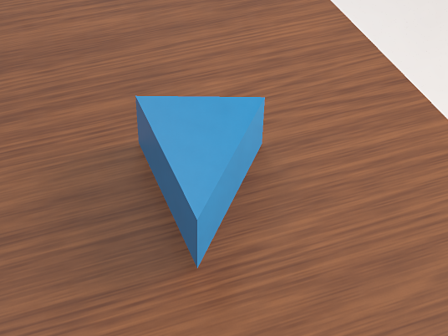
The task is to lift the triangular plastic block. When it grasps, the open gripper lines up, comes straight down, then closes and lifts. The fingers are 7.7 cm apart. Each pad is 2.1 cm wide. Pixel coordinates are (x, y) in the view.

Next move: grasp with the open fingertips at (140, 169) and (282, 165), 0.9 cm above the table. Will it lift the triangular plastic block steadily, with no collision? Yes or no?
Yes
